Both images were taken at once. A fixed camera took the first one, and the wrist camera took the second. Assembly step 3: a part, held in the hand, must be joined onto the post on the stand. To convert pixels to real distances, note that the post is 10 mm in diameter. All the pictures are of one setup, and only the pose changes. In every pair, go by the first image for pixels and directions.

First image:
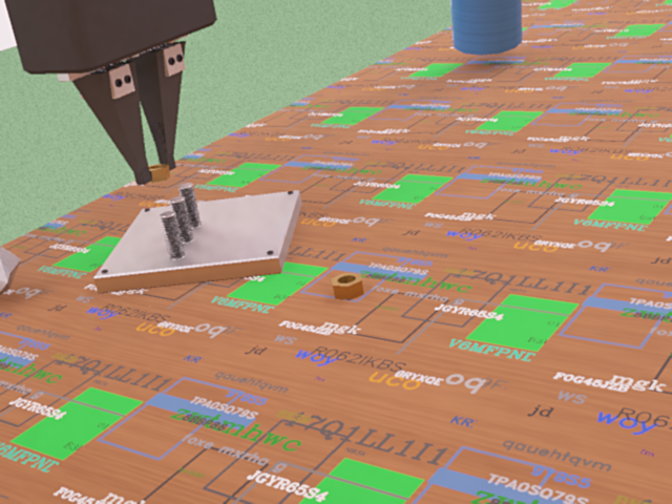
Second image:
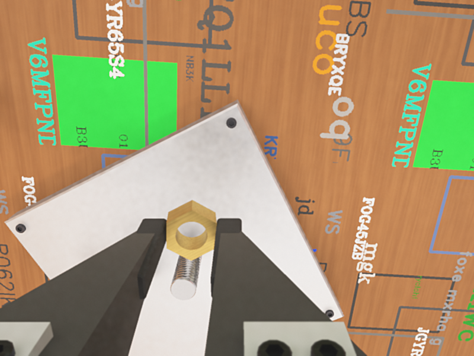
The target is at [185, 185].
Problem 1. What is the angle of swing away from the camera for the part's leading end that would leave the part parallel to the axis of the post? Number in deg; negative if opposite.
4
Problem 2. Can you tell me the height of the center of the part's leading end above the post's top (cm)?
0.1 cm

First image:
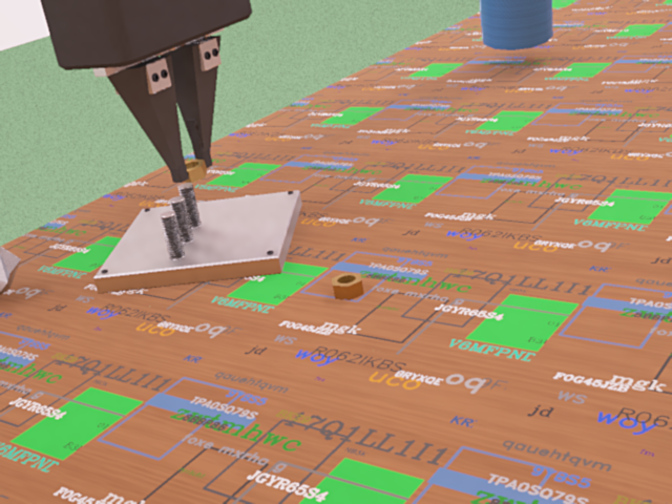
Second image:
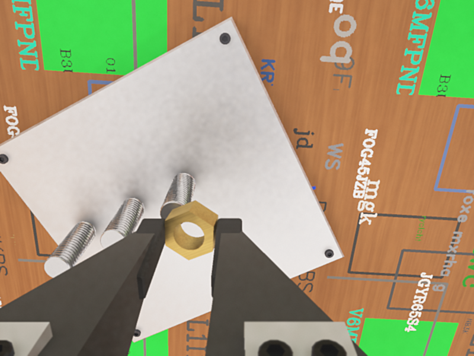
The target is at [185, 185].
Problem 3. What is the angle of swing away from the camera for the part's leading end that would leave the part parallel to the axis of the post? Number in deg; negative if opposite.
-6
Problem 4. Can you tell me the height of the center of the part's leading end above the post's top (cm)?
0.3 cm

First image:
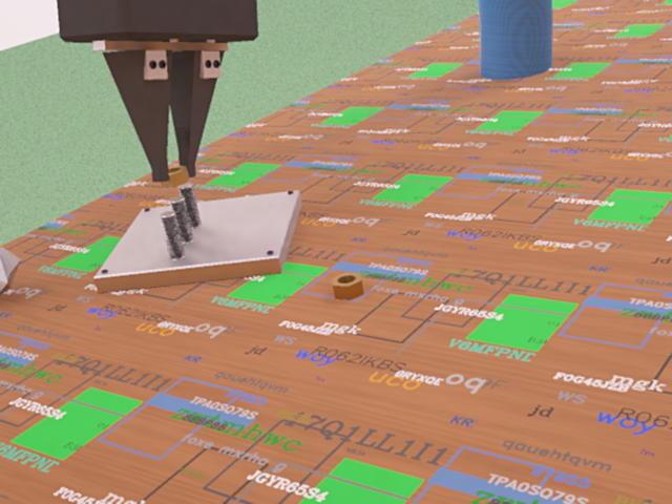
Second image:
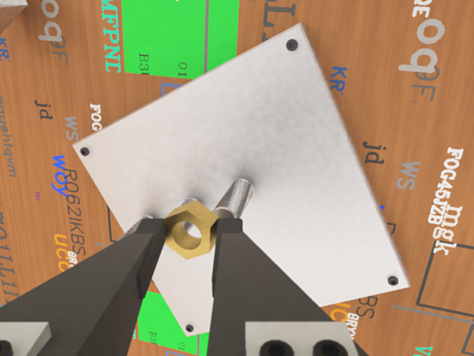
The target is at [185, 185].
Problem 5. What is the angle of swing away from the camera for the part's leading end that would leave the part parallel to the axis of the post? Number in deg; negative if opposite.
-1
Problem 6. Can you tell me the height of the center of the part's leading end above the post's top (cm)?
0.5 cm
